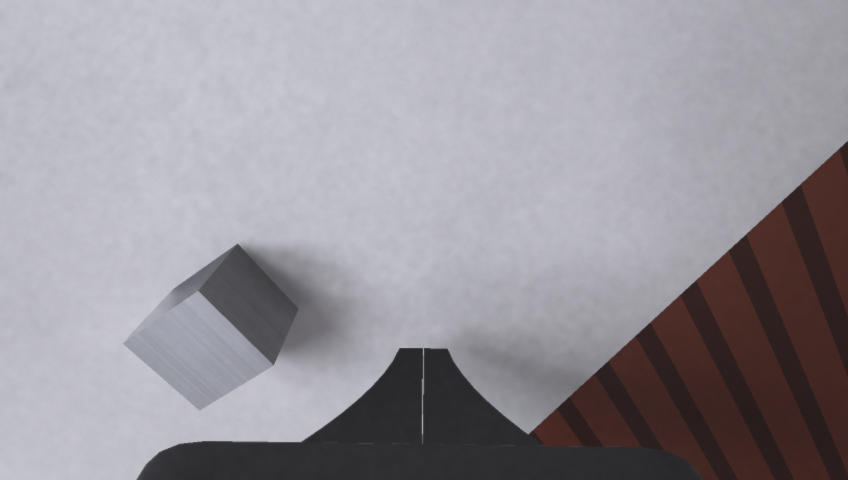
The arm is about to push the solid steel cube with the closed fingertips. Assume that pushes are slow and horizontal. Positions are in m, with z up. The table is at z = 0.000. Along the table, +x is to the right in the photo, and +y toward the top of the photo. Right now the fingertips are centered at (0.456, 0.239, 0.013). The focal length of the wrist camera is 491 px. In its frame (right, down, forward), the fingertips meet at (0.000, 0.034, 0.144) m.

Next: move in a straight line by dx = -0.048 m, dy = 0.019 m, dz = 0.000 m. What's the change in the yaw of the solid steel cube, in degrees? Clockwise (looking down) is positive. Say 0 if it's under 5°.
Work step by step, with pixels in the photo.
The push goes from (423, 355) to (250, 299).
In the photo, it goes mostly left.
The center of mass is at (219, 324).
The push's line passes above the center of mass.
Pushing left, above the center of mass, turns it counterclockwise.
Answer: -18
